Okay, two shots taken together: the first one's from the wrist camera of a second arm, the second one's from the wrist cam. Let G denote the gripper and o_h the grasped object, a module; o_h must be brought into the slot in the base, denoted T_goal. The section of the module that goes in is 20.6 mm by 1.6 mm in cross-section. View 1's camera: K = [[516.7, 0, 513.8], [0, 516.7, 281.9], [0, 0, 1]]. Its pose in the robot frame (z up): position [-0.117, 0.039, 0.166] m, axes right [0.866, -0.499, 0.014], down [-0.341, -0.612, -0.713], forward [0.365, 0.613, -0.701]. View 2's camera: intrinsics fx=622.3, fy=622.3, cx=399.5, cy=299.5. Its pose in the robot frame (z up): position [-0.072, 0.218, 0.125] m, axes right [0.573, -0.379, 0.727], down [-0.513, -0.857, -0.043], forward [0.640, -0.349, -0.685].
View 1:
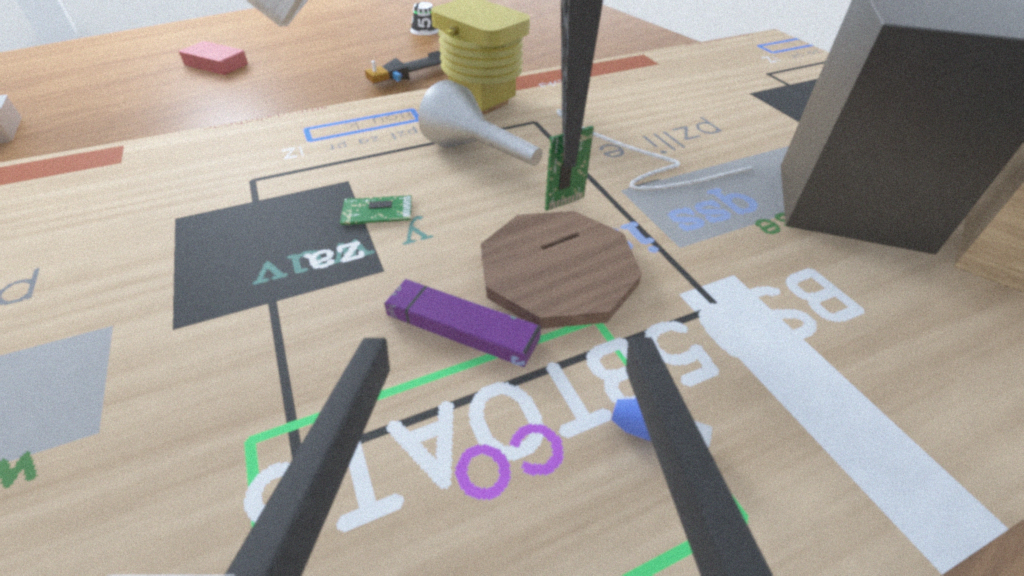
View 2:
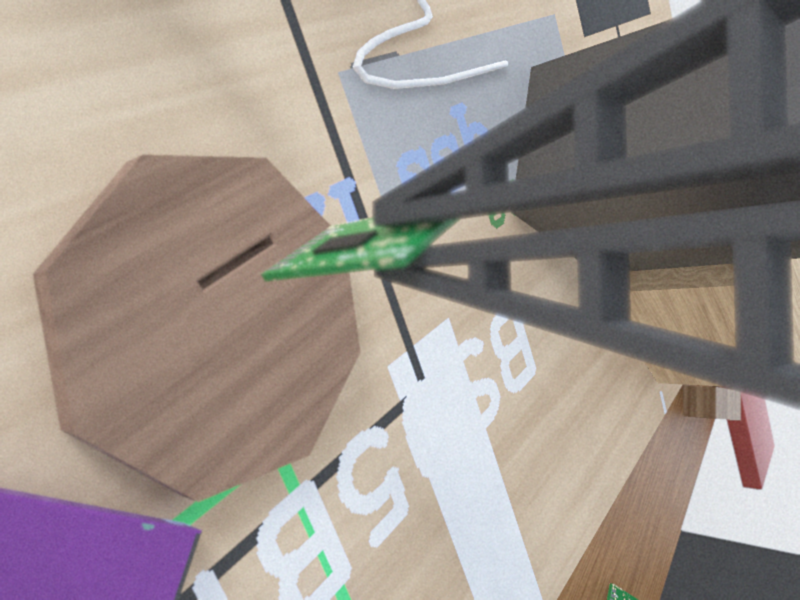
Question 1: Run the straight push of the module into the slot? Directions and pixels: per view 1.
Yes. It's lined up and straight, so slide it straight in.
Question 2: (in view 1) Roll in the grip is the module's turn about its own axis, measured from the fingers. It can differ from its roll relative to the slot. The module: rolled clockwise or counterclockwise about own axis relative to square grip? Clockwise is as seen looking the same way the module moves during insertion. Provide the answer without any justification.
Counterclockwise
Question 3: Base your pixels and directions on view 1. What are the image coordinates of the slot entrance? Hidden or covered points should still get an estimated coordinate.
[560, 240]
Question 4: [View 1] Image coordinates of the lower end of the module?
[564, 204]
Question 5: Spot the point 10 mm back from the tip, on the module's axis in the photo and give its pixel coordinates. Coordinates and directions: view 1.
[566, 185]
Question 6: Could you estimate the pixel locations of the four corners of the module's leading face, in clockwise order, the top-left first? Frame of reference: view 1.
[544, 209], [582, 196], [584, 198], [546, 211]
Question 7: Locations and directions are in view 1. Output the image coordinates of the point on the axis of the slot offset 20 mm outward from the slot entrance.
[564, 206]
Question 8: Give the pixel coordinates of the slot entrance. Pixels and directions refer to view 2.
[239, 261]
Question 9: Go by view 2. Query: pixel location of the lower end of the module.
[299, 252]
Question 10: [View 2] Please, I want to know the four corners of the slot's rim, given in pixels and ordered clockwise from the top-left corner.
[198, 281], [271, 235], [275, 243], [204, 290]
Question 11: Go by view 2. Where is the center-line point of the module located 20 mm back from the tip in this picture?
[371, 240]
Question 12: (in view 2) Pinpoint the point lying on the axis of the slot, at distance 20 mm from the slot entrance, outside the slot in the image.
[295, 252]
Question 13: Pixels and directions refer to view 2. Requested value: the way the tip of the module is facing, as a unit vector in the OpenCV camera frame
[-0.73, 0.04, 0.68]
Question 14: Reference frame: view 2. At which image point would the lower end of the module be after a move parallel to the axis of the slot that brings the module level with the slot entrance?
[239, 261]
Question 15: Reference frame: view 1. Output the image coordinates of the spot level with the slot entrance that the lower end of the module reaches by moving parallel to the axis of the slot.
[561, 240]
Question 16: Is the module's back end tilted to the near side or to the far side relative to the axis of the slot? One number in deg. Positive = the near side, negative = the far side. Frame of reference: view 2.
0
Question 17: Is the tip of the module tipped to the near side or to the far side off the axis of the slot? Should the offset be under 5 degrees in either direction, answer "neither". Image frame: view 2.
neither
